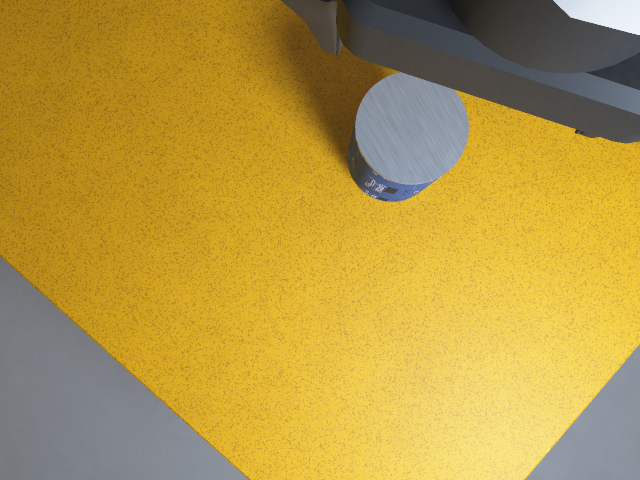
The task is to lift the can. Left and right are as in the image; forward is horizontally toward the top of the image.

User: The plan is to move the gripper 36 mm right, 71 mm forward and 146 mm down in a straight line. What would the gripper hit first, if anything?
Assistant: Nothing
